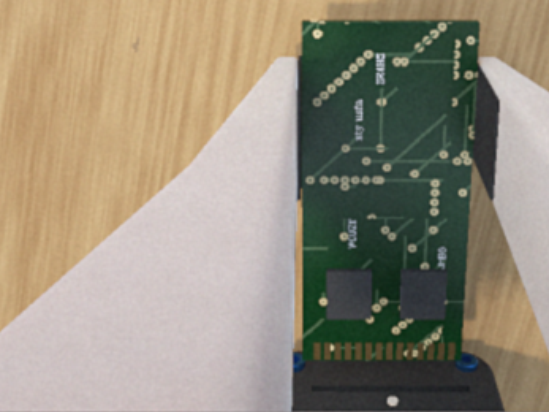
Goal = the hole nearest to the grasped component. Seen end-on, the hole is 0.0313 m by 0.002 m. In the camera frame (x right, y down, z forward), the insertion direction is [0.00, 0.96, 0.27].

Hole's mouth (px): (390,388)
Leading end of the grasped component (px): (381,358)
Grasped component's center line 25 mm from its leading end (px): (384,244)
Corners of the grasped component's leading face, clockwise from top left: (302,355), (459,355), (461,361), (302,361)
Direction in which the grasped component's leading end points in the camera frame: [0.00, 0.96, 0.27]
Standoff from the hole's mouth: 7.0 mm
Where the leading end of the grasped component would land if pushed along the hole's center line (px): (380,388)
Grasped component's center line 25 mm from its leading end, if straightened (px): (384,244)
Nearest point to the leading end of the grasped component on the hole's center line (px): (391,358)
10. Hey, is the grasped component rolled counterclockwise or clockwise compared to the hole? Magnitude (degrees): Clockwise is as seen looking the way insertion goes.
0.1° counterclockwise
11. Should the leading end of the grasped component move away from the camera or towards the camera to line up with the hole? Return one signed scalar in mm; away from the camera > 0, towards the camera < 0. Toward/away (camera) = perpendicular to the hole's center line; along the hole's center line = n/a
0.3
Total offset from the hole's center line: 2.0 mm
